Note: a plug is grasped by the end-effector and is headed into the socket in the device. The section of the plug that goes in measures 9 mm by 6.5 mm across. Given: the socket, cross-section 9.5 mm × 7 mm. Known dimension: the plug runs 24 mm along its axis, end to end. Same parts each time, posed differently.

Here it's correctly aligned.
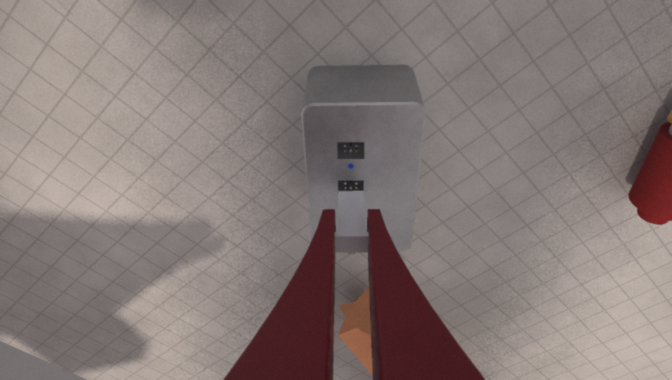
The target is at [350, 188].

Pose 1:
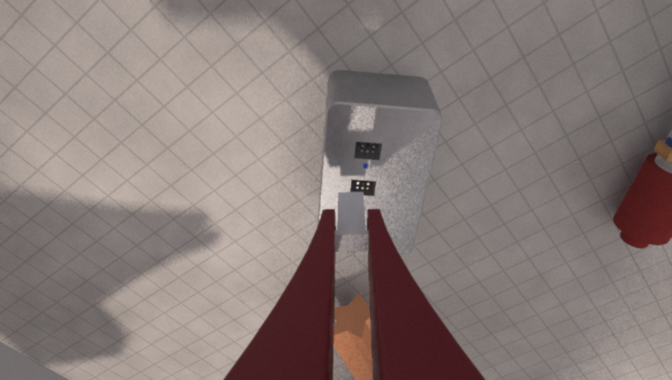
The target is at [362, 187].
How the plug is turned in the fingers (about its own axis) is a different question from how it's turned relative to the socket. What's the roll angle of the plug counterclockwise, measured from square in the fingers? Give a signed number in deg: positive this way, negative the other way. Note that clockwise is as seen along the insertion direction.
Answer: 0.0
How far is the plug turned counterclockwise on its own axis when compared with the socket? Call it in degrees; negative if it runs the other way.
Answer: 5.8
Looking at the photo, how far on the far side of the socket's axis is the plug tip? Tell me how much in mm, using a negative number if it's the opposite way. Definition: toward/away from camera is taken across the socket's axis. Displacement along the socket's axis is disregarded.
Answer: -3.1
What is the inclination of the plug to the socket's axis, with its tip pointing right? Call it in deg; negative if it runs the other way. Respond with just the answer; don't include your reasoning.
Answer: 0.0
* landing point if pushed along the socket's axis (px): [350, 181]
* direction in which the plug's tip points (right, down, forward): [0.01, -0.56, 0.83]

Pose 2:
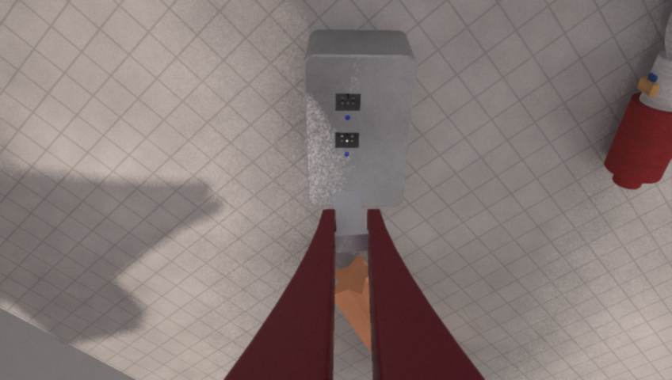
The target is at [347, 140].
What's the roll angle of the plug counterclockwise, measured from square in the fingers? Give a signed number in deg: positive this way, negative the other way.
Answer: 1.5
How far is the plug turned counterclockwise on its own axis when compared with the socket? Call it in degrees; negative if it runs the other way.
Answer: 3.0
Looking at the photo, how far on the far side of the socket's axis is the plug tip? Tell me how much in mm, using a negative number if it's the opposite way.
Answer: 8.8
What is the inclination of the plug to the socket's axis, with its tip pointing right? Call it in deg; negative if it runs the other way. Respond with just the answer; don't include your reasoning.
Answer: -4.3
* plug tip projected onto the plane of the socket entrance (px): [346, 159]
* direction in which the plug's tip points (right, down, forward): [-0.06, -0.57, 0.82]

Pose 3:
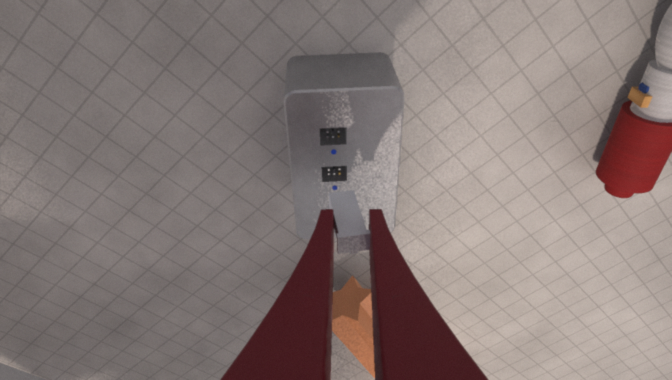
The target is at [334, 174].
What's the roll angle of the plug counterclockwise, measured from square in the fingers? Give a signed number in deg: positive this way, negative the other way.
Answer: 0.0
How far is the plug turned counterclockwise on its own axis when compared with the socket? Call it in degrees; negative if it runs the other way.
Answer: 0.0
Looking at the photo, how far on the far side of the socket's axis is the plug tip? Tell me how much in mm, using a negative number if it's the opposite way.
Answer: 2.3
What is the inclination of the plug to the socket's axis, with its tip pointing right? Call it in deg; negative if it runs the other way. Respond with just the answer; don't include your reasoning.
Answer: -6.2
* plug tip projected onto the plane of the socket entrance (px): [339, 178]
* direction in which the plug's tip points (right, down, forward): [-0.16, -0.59, 0.79]
